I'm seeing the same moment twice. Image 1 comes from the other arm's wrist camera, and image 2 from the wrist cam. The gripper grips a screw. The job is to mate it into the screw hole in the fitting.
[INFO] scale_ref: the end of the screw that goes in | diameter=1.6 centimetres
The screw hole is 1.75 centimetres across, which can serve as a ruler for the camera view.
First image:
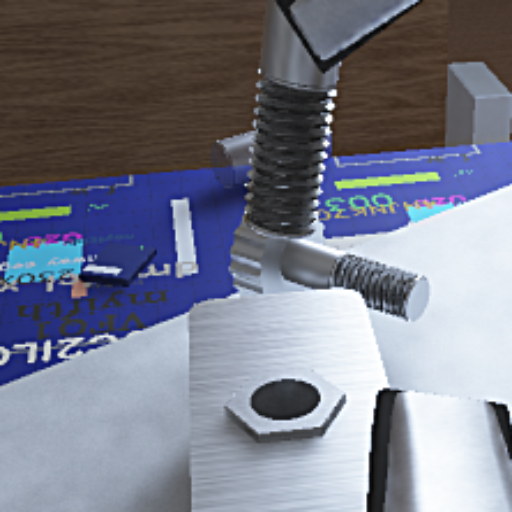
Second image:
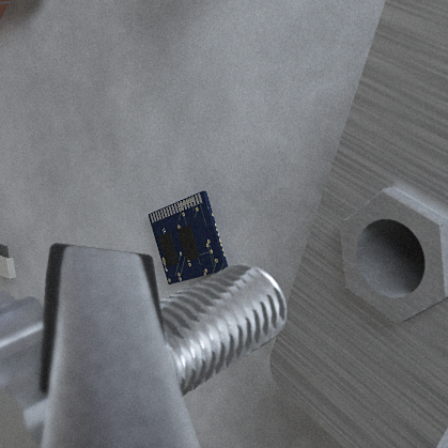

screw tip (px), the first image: [279, 226]
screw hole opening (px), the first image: [285, 399]
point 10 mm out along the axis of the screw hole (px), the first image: [281, 365]
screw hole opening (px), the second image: [389, 258]
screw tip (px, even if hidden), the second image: [251, 302]
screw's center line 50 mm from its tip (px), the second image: [52, 412]
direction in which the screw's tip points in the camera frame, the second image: [0.72, -0.32, 0.62]
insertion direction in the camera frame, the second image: [0.86, -0.26, 0.45]
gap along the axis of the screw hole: 43.3 mm
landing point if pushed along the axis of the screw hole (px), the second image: [405, 250]
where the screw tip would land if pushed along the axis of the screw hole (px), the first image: [294, 389]
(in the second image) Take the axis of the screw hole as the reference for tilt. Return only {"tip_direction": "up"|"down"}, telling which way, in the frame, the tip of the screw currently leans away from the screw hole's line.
{"tip_direction": "up"}
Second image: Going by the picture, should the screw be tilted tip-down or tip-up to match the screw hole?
tip-down
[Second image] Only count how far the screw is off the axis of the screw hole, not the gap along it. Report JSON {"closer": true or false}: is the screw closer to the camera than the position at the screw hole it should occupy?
{"closer": true}
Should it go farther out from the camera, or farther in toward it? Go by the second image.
Farther out from the camera, 4.7 mm.
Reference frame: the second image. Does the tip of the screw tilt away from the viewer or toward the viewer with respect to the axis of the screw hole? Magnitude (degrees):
away, 11.3 degrees
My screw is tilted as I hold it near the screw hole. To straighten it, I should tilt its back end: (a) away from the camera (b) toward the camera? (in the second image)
a
